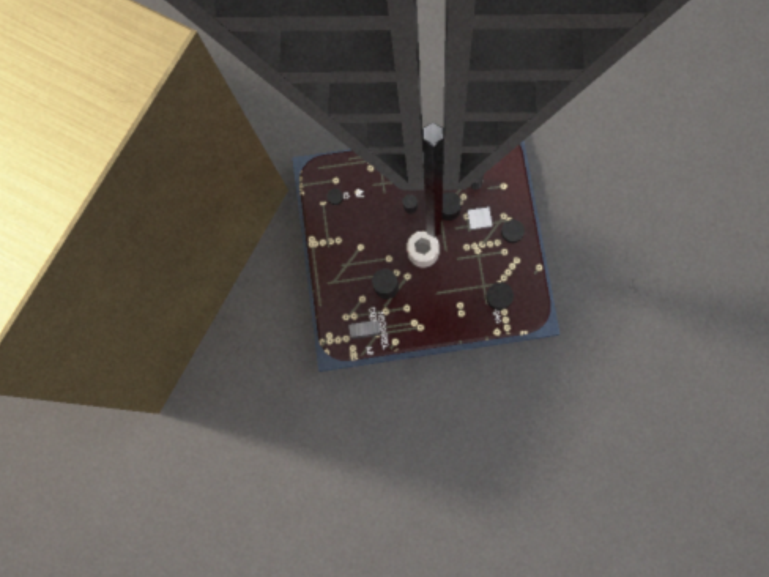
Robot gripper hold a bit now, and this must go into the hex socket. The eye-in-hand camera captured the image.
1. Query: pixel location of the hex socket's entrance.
(422, 246)

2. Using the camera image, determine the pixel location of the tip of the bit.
(434, 229)

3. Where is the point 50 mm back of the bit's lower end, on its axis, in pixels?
(433, 156)

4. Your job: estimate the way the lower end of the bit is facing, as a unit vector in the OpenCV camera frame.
[-0.01, 0.19, 0.98]

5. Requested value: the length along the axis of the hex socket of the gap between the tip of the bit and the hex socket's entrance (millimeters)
10.2 mm

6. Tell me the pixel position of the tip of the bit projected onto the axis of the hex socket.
(422, 235)

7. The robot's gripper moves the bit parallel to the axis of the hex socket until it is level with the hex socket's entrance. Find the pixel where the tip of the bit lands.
(434, 240)

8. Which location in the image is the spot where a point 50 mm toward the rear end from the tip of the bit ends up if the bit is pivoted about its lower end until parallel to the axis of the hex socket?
(433, 156)

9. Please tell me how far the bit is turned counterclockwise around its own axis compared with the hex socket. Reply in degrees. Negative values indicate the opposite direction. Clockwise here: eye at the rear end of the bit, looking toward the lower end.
-8

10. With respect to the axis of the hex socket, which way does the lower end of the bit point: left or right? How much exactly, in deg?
0 degrees

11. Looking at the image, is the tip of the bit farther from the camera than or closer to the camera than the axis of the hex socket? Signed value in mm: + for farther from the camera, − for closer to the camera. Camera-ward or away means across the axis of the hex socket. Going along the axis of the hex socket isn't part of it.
1.5

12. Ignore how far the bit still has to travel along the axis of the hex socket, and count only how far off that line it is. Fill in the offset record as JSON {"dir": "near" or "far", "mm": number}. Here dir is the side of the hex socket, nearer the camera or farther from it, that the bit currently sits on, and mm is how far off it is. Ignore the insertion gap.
{"dir": "far", "mm": 1.5}

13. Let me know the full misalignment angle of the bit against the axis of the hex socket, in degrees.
0 degrees
